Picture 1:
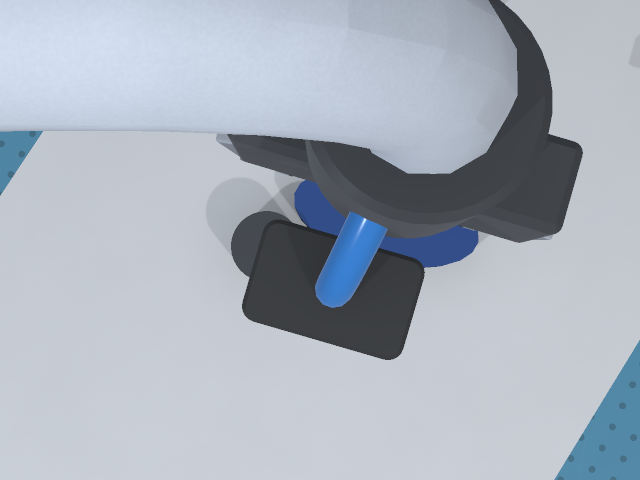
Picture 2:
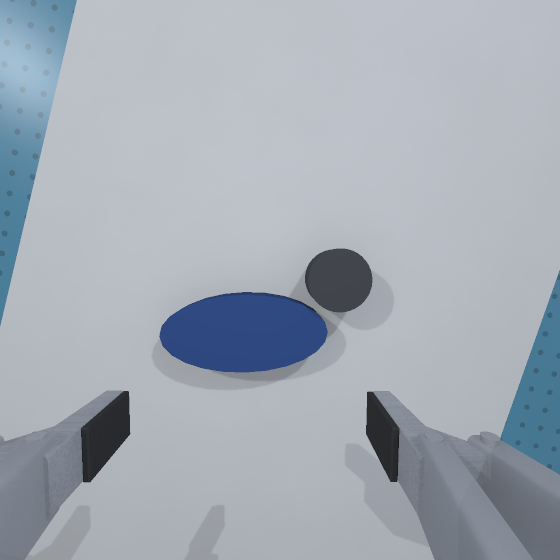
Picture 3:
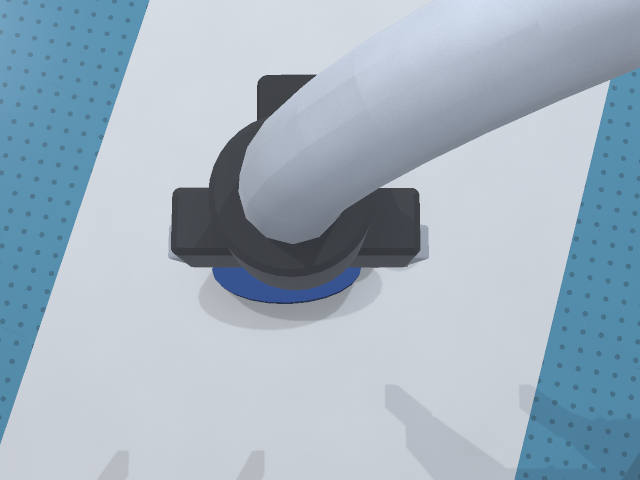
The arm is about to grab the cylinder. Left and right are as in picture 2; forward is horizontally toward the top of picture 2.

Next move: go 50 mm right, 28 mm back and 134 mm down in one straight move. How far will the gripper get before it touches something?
About 115 mm
